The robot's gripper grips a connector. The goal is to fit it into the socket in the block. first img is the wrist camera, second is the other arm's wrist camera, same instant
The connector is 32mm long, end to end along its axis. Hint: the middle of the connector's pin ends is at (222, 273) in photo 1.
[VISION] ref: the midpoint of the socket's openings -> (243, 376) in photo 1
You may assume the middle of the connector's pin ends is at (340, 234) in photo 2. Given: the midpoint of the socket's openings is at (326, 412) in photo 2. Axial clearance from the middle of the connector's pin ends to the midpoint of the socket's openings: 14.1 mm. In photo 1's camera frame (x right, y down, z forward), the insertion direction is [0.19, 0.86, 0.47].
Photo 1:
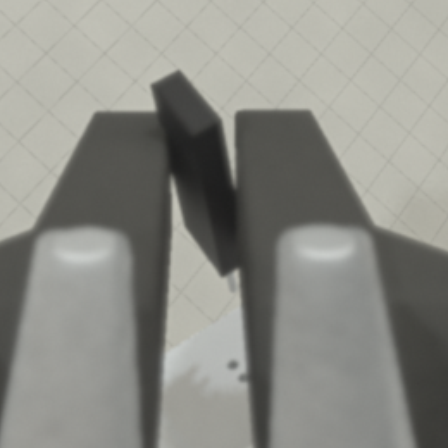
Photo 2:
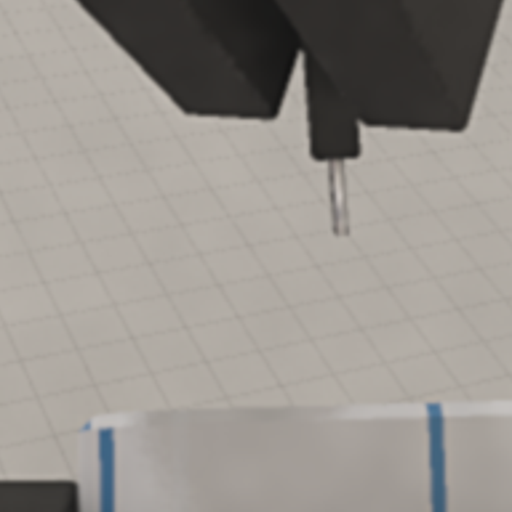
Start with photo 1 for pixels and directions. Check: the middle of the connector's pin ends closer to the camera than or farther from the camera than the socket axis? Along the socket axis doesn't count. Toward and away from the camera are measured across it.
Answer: farther
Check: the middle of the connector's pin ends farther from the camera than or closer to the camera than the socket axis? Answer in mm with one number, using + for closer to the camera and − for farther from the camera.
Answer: -3
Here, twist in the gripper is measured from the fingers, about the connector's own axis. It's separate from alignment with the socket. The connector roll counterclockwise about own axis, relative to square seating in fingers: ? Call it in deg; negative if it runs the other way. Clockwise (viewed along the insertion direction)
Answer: +31
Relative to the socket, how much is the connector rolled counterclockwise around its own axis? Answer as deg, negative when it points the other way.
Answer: -3
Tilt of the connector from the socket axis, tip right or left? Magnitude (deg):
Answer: left, 1 deg
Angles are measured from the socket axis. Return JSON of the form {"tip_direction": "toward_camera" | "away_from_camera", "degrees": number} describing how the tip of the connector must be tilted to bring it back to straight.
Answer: {"tip_direction": "toward_camera", "degrees": 13}
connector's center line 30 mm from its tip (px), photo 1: (187, 109)
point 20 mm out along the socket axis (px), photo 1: (213, 258)
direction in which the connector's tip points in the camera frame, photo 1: [0.13, 0.75, 0.65]
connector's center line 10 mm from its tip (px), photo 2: (331, 106)
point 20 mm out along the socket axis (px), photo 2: (318, 152)
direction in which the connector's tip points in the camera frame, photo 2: [0.07, 0.99, 0.10]
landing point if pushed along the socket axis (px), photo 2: (346, 414)
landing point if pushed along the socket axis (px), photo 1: (242, 354)
